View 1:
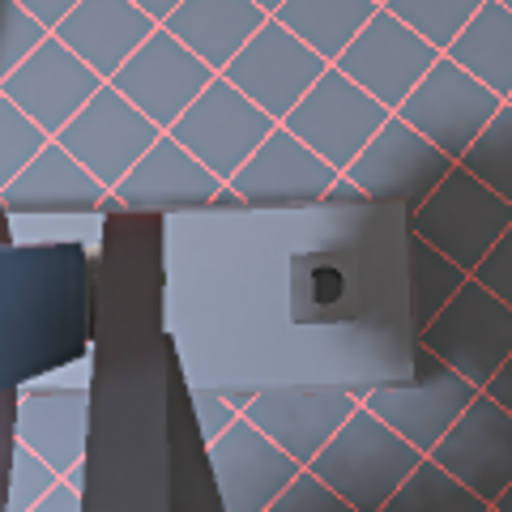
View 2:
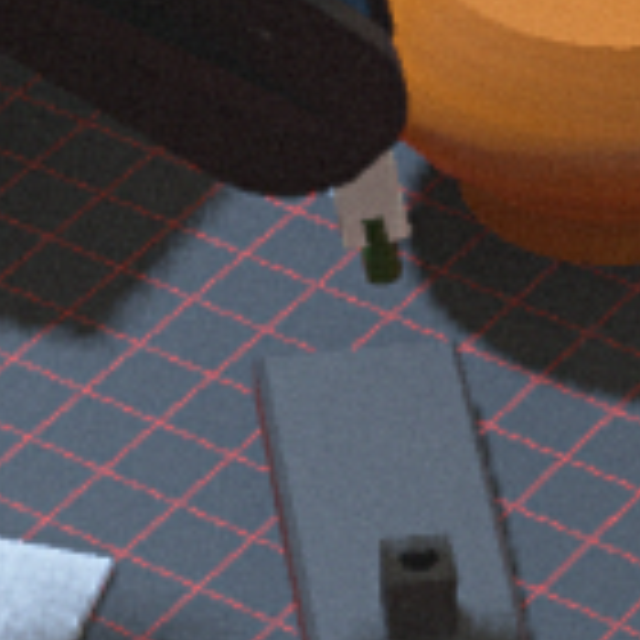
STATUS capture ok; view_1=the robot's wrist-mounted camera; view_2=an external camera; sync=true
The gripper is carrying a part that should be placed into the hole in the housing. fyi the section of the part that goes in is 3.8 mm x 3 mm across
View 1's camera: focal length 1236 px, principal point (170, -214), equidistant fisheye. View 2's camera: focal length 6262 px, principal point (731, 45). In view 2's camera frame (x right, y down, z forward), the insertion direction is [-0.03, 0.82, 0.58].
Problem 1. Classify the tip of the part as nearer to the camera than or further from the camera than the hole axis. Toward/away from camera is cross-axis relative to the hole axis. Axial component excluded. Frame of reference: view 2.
Further

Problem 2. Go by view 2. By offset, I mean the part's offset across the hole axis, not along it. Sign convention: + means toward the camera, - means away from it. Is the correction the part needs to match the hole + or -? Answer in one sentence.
The correction is +.

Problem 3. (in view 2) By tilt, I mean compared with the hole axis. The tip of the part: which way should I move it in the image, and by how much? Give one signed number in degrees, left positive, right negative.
11°

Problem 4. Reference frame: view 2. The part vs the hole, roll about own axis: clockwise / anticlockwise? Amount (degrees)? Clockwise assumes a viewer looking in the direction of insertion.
Unclear from this view: somewhere between 7 degrees clockwise and 21 degrees anticlockwise. A closer look or another angle would help.
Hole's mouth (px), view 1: (324, 285)
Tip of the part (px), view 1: (145, 277)
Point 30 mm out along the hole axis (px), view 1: (334, 248)
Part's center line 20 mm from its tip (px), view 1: (78, 295)
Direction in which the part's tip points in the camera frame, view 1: [0.21, 0.32, 0.93]
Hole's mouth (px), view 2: (418, 558)
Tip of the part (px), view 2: (384, 275)
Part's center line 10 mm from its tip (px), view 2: (366, 190)
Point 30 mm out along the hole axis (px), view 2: (419, 317)
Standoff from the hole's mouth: 23.3 mm
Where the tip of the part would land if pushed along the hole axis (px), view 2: (384, 459)
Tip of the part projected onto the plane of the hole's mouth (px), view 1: (171, 301)

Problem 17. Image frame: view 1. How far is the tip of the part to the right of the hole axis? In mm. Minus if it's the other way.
-15.7

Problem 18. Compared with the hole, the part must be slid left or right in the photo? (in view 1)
Right
